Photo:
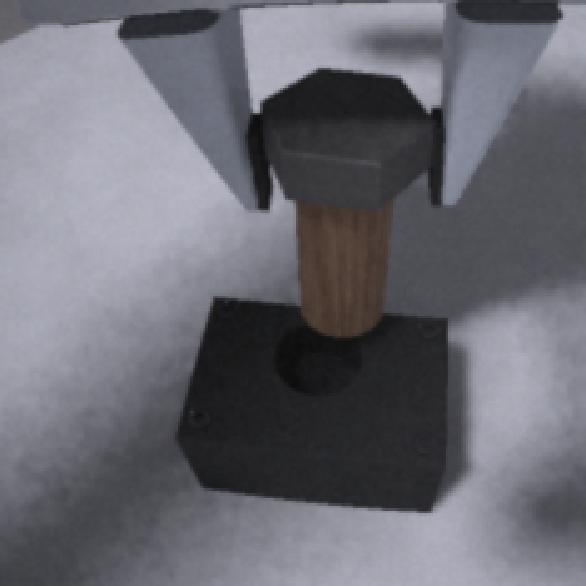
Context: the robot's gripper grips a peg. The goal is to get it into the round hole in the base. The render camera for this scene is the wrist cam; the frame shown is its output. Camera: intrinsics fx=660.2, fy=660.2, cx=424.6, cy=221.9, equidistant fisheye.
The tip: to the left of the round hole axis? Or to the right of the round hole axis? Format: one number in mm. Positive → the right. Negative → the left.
6.7

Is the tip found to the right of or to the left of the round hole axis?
Right

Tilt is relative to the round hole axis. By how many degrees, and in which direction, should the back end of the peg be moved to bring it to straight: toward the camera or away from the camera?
2°, toward the camera

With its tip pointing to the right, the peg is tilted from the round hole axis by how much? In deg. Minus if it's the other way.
-1

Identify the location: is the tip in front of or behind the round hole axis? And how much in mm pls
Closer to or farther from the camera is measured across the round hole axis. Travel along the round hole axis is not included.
9.9 mm behind

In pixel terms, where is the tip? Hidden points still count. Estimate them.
[342, 306]

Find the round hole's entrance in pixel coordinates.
[318, 357]

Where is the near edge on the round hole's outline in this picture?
[319, 396]

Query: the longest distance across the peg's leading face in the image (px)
74

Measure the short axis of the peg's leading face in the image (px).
58

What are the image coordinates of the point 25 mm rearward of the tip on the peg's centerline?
[343, 237]

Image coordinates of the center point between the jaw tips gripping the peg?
[350, 196]

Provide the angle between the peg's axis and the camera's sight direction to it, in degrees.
38

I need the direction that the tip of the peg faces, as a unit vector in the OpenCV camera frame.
[-0.10, 0.72, 0.69]

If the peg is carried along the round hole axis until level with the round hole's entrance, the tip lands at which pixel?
[342, 325]

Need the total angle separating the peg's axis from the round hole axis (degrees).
2
